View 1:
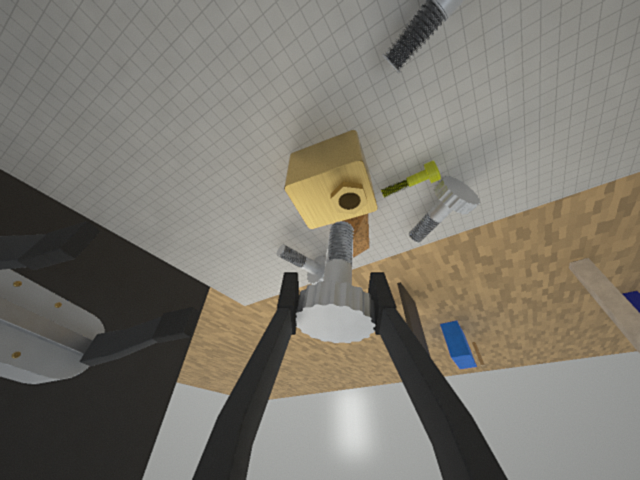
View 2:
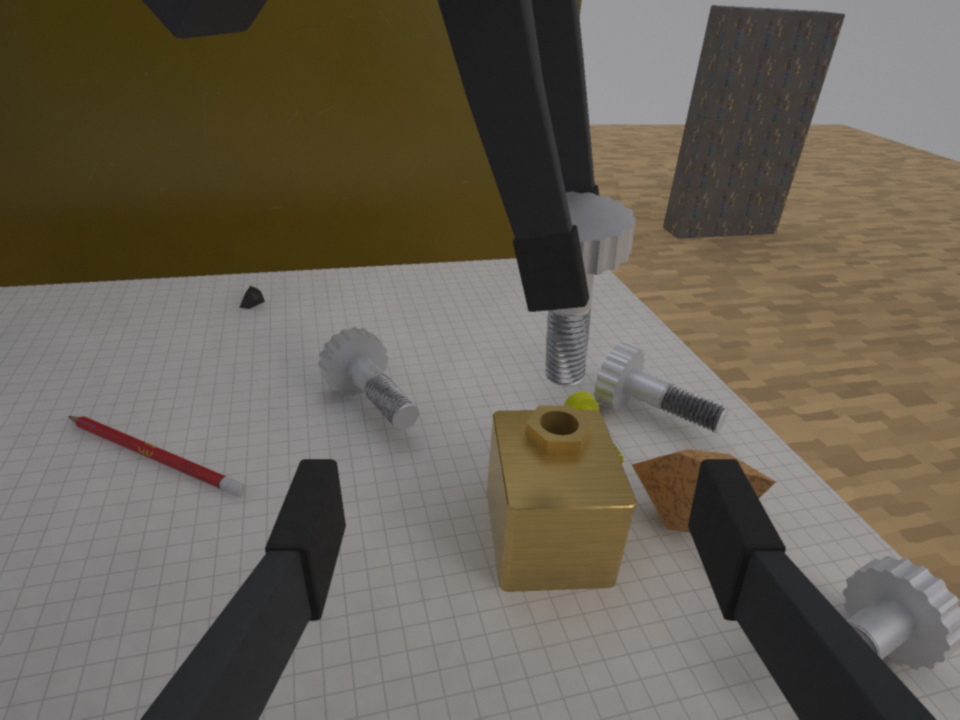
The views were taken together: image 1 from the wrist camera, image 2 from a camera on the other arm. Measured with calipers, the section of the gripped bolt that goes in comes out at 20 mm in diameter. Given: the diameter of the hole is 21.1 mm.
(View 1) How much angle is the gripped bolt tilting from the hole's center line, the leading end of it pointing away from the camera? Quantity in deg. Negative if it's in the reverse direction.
4
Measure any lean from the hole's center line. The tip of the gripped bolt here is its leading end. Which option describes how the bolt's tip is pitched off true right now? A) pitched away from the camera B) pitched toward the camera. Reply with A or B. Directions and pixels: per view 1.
A
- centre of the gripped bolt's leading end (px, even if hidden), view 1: [341, 229]
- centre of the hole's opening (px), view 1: [349, 201]
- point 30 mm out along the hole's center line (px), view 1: [352, 223]
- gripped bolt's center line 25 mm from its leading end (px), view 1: [339, 251]
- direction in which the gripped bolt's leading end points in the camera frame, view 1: [0.12, -0.68, 0.72]
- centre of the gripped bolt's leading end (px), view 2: [564, 374]
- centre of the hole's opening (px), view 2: [559, 422]
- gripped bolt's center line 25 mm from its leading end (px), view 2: [567, 332]
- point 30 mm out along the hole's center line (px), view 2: [566, 376]
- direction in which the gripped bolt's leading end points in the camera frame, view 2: [0.02, 0.79, 0.61]
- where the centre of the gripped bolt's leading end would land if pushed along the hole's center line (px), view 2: [556, 433]
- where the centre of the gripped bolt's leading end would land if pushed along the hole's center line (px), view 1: [339, 201]
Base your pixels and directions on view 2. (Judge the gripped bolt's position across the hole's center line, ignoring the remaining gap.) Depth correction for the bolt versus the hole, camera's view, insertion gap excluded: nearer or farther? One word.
farther
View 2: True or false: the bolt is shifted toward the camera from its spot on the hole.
True
